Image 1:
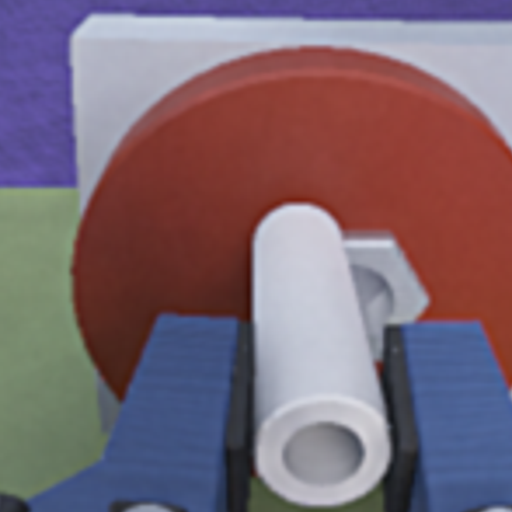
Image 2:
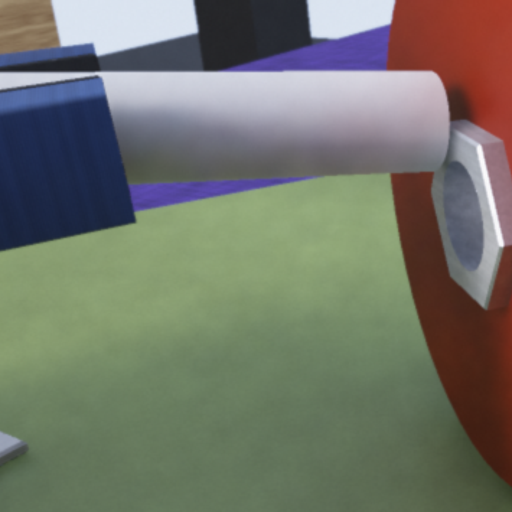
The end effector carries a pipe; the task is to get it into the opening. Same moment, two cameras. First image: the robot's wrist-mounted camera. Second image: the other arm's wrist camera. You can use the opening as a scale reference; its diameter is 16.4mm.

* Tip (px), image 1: (298, 245)
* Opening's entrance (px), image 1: (347, 304)
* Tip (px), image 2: (431, 121)
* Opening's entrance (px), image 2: (462, 216)
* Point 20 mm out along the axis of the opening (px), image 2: (330, 238)
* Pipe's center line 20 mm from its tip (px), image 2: (298, 125)
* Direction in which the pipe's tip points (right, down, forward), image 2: [0.92, -0.11, 0.39]
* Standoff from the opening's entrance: 1 mm
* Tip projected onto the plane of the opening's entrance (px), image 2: (437, 121)
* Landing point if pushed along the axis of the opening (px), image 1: (298, 243)
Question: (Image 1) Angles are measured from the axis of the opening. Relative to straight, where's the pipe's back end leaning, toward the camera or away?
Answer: It's leaning toward the camera.
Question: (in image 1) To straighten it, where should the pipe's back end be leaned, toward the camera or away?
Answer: It should be leaned away from the camera.
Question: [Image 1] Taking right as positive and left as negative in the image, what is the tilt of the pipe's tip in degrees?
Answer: -2°
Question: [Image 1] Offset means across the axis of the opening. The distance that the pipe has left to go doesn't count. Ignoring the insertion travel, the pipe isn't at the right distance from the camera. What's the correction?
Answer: Move it farther from the camera.
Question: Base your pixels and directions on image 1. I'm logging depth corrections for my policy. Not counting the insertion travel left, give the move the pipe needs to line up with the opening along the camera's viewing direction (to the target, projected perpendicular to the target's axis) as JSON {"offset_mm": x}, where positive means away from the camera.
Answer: {"offset_mm": 13}
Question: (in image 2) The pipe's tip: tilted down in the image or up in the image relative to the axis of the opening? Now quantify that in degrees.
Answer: 6 degrees down
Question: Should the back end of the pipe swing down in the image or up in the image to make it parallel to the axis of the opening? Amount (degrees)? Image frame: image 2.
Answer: 6 degrees down
